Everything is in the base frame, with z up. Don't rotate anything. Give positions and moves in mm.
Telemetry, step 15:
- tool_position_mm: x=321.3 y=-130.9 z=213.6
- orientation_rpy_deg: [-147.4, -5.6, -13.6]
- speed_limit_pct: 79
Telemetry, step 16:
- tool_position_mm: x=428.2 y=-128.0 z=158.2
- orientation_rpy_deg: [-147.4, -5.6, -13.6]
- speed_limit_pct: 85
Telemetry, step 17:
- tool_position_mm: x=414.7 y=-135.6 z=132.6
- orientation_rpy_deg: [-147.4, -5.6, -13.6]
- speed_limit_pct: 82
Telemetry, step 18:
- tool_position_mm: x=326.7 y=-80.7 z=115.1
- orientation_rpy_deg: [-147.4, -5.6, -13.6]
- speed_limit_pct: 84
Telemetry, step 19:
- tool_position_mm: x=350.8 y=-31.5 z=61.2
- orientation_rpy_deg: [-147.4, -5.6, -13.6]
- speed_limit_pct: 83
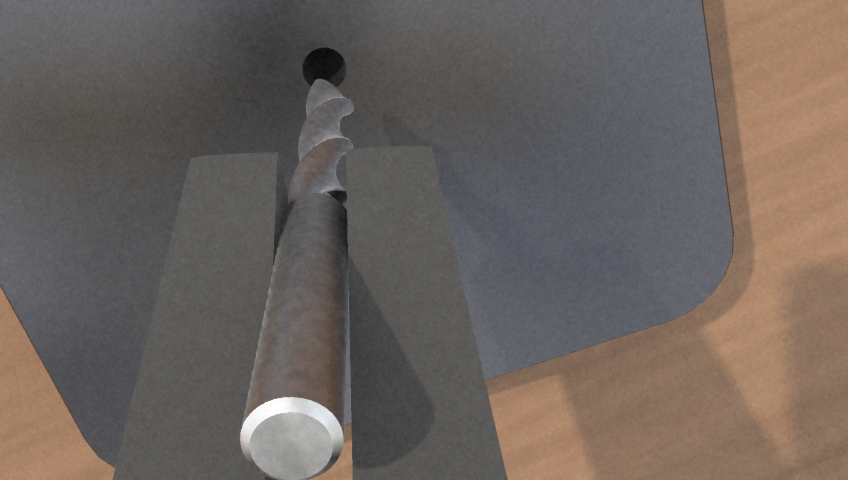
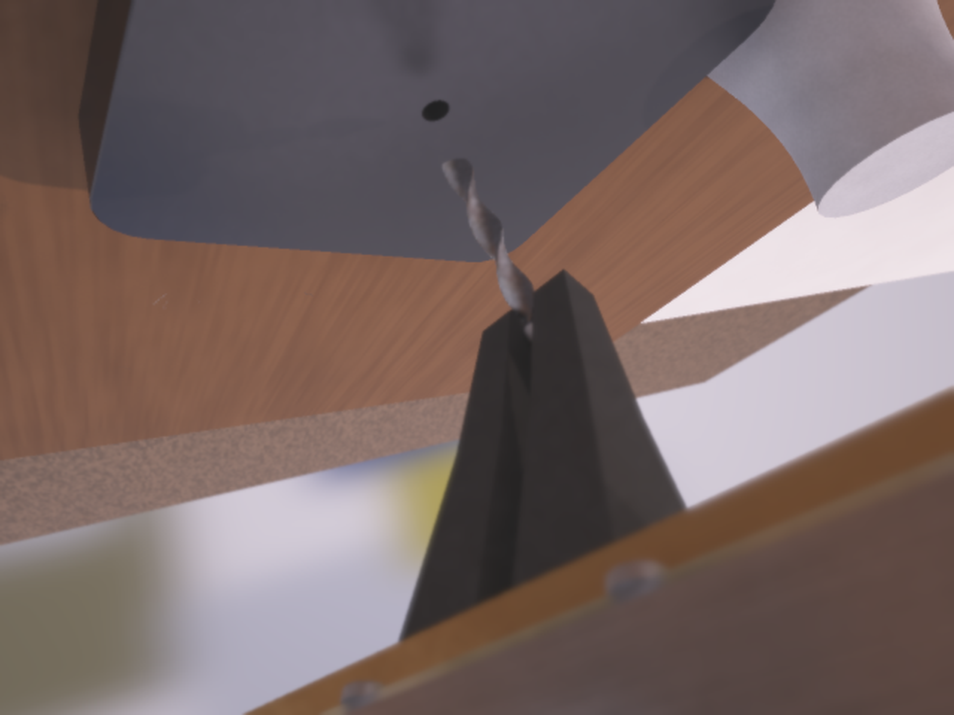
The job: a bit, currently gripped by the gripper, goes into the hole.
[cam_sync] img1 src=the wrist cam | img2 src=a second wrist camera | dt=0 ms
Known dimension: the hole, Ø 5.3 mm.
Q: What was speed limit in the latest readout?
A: 83%
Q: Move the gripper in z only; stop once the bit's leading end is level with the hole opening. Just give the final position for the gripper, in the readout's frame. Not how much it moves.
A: x=350.8 y=-31.5 z=49.3
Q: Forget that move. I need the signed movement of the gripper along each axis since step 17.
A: x=-63.9 y=104.1 z=-71.4
